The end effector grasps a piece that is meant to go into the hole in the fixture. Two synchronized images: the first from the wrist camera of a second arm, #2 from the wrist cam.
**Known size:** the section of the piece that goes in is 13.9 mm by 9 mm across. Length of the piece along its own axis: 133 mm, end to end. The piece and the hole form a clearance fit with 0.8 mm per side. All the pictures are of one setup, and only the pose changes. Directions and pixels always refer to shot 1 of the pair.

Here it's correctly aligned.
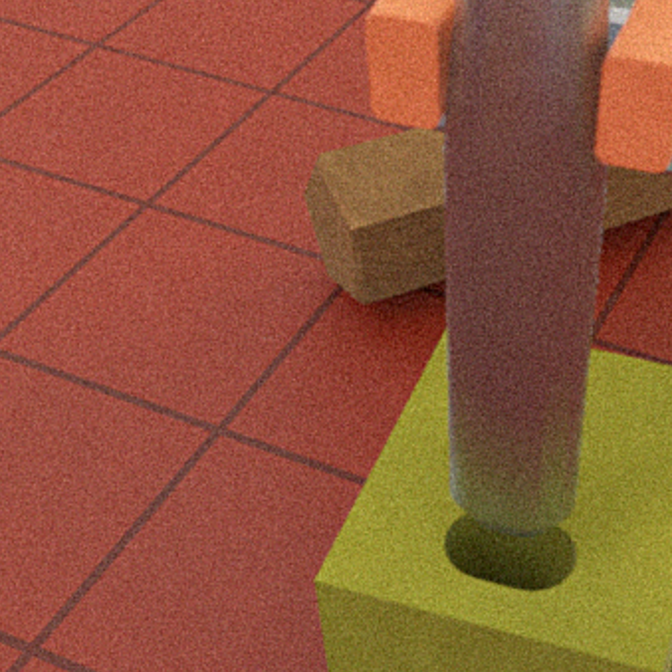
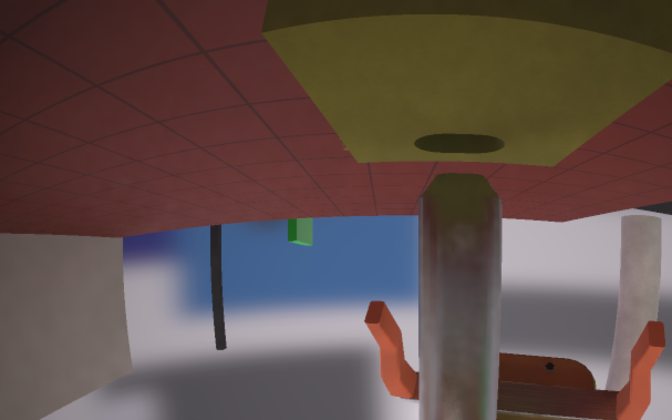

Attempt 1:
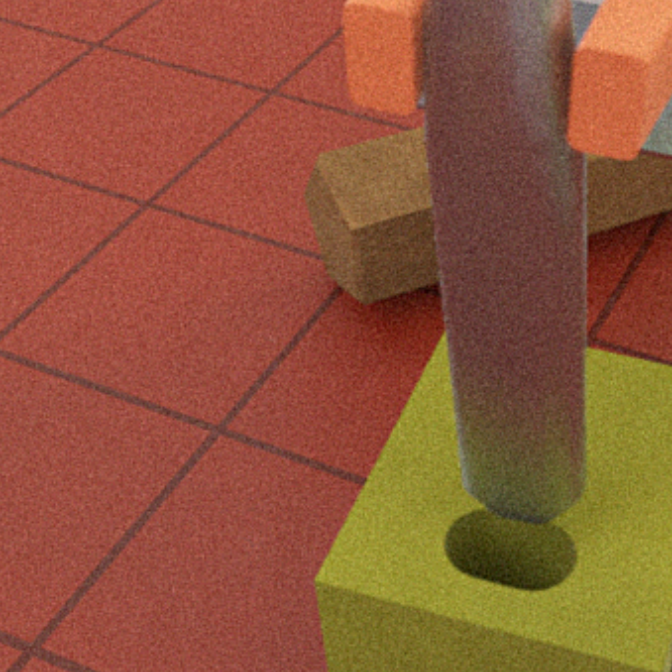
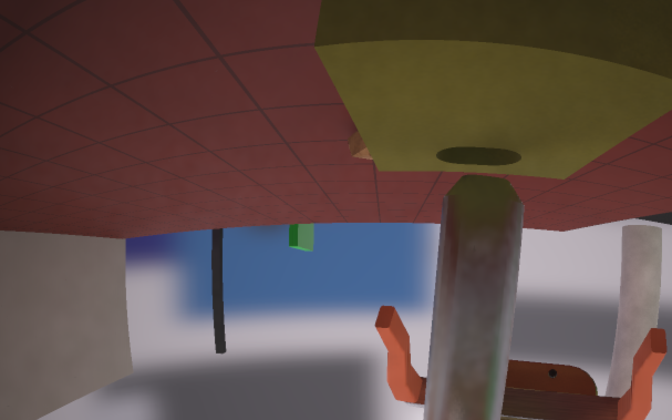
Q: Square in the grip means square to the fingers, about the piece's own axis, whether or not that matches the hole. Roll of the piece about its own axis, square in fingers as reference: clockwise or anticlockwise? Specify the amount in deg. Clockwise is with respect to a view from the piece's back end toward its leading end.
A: 0°

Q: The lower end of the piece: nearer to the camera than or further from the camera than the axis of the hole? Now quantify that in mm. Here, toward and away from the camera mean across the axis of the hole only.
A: 2.5 mm further
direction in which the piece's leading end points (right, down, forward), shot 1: [0.04, 0.70, 0.71]
